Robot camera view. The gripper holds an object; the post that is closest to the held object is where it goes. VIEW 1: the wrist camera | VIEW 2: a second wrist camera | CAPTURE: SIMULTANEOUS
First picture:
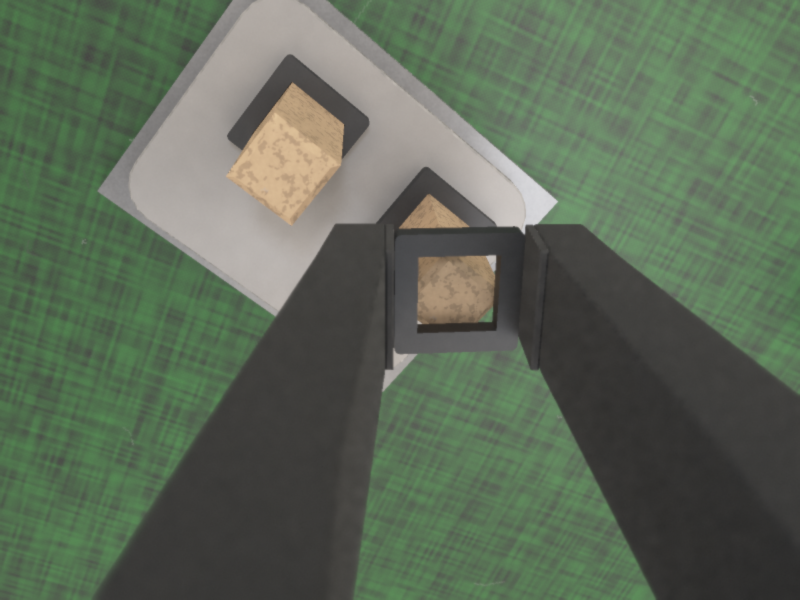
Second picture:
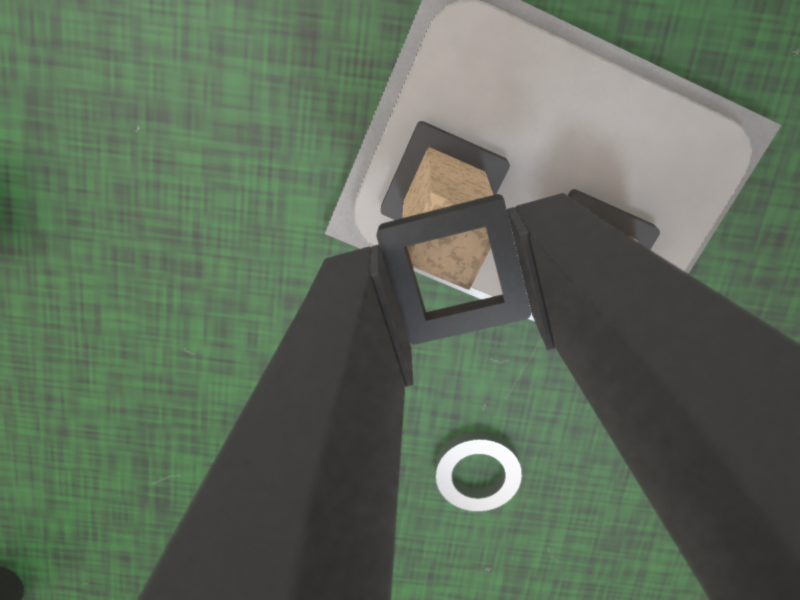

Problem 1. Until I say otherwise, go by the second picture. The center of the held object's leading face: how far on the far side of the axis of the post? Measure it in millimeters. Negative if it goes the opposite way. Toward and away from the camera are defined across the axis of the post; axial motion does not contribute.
3.9
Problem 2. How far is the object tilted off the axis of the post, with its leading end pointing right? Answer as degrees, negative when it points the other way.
2
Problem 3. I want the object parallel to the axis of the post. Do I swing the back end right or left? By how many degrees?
Right, 2°
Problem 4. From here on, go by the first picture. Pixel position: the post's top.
(451, 302)
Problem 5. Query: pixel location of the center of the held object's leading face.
(455, 286)
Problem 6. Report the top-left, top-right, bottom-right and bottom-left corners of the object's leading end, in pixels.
(393, 228), (520, 225), (512, 340), (392, 344)
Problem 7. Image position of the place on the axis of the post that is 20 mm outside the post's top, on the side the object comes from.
(465, 348)
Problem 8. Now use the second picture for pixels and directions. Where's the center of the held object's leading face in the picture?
(454, 267)
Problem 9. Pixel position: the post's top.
(451, 245)
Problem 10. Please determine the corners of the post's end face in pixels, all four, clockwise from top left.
(435, 203), (494, 229), (466, 284), (408, 260)
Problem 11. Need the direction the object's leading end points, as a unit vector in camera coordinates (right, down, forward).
[0.06, -0.39, 0.92]
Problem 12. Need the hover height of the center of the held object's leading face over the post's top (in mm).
1.6 mm
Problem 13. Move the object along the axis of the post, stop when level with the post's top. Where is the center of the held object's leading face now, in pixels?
(454, 264)
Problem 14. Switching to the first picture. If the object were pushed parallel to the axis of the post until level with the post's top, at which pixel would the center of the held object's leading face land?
(454, 283)
